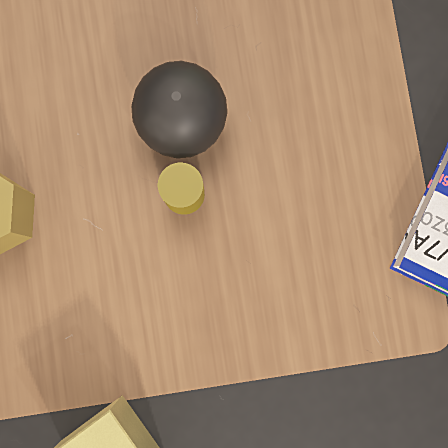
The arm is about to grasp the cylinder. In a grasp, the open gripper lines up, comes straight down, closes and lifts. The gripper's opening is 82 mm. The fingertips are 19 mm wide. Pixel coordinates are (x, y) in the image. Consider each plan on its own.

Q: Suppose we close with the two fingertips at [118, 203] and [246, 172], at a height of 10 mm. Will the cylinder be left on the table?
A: No

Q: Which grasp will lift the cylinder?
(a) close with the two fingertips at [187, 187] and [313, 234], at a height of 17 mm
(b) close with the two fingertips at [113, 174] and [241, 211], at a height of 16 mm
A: (b)

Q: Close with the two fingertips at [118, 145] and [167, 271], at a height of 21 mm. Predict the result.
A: The fingers miss it, and close on air.

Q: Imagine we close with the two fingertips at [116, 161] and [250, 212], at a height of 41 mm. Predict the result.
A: The fingers miss it, and close on air.

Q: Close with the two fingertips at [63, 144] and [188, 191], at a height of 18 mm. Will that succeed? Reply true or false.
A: false

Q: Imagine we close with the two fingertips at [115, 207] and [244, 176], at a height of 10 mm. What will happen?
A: It's held firmly, and lifts cleanly.

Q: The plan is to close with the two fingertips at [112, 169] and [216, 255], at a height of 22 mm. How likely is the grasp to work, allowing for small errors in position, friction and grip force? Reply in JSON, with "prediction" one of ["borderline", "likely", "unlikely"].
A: {"prediction": "borderline"}

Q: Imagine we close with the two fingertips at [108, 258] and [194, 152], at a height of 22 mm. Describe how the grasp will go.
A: A finger hits the ball on the way in.
